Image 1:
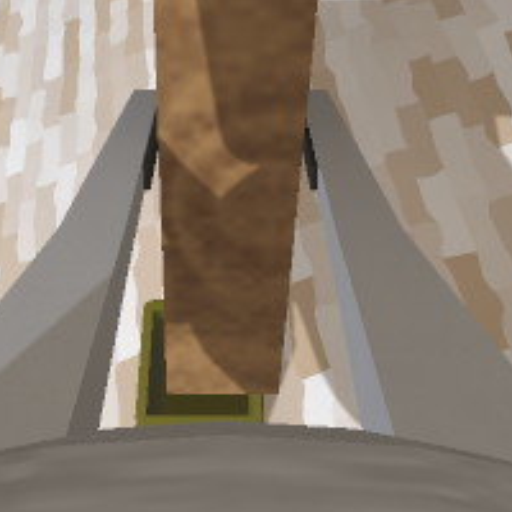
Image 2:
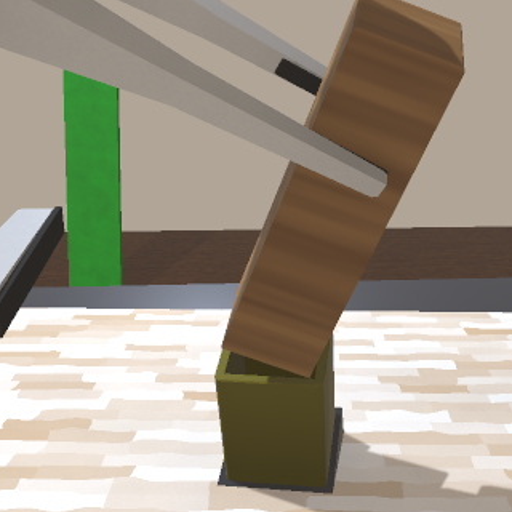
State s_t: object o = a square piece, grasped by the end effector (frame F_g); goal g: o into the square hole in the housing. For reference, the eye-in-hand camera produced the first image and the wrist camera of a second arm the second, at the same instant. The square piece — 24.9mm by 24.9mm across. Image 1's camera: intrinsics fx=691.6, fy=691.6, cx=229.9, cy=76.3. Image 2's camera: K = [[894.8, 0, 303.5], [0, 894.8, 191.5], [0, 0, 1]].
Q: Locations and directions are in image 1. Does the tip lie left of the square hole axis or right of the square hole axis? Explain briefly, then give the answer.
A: Tip at (223,348), square hole at (200,360)
Gap along the axis ≈ 9.6 mm
Pushed straight in, it lands at (223,359)
Its miss has a component of 22.9 px right
Scale that way ≈ 4.01 px/mm
Offset = 22.9 / 4.01 = 5.7 mm
=> Right

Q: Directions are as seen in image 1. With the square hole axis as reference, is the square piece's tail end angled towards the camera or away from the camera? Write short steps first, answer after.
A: Tip at (223,348)
50 mm back along its center line: (228,186)
If it were straight, that would be at (221,266)
The difference has a component of 87.1 px away from the camera
At about 4.83 px/mm, that's 87.1 / 4.83 = 18.0 mm
Its tail end leans asin(18.0 / 50) = 21° that way, so its tip points towards the camera
=> Away

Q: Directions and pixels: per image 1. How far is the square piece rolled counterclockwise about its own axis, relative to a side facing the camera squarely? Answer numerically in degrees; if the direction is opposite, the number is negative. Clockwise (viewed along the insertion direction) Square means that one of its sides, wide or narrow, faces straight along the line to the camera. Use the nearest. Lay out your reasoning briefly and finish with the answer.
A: Across its tip, its midline runs from (173,347) to (272,349)
Square to the camera, that would run from (173,346) to (272,349)
So it's rolled about 1° counterclockwise
=> 1
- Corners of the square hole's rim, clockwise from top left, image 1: (153,309), (250,309), (252,415), (145,415)
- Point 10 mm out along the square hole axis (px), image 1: (199,348)
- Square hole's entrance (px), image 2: (275,345)
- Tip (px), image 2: (271,332)
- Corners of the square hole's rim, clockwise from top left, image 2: (240,314), (324,319), (314,378), (224,373)
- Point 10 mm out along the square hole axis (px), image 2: (274,318)
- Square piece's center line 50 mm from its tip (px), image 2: (334,195)
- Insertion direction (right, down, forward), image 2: [0.03, 0.85, 0.53]
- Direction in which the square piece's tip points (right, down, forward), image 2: [-0.33, 0.77, 0.55]
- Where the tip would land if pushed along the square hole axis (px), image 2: (273,359)
